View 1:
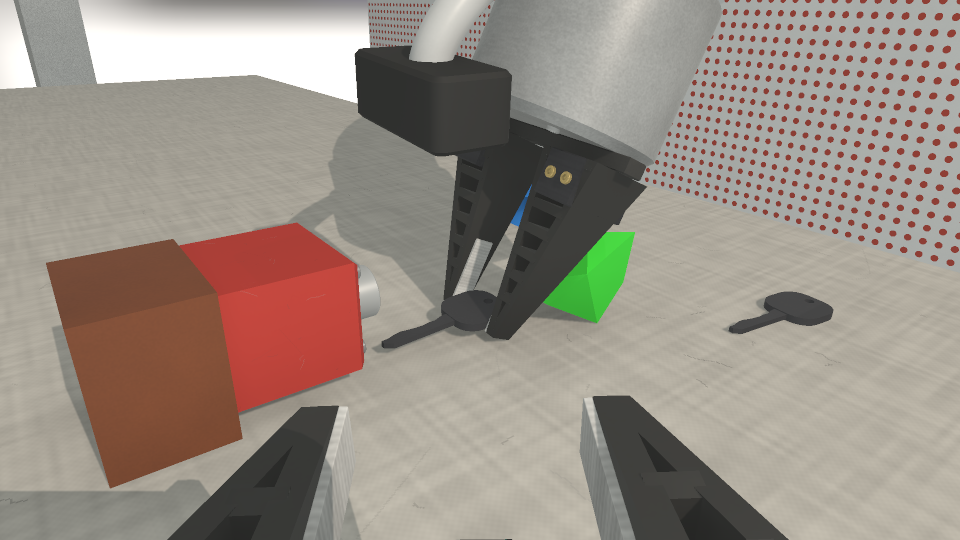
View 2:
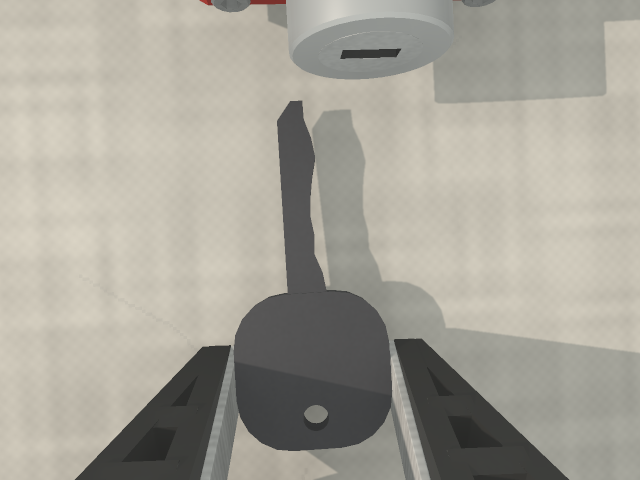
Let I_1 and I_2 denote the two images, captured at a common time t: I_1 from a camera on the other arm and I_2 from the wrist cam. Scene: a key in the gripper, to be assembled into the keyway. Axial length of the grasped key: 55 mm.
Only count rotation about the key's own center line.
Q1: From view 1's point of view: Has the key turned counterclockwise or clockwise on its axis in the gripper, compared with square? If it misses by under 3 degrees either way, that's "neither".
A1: neither
